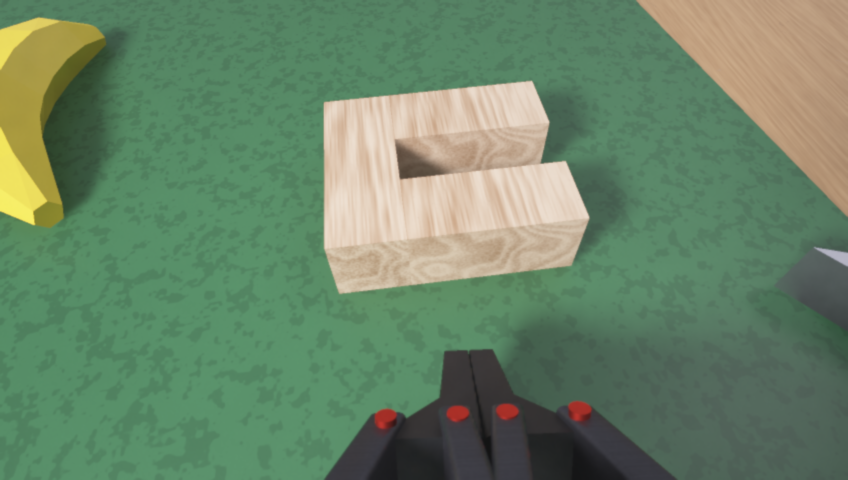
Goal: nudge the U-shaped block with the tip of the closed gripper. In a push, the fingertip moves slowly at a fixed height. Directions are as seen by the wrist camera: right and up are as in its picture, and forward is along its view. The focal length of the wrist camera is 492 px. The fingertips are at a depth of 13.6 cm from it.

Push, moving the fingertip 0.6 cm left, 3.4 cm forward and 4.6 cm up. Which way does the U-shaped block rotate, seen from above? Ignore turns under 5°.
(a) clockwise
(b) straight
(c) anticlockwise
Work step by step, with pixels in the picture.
The push goes from (469, 381) to (442, 220).
In the picture, it goes mostly up.
The center of mass is at (433, 181). Projected to the push's height, it's at (433, 168).
The push's line passes through the center of mass.
Pushing up, through the center of mass, slides it with almost no turn.
Answer: b
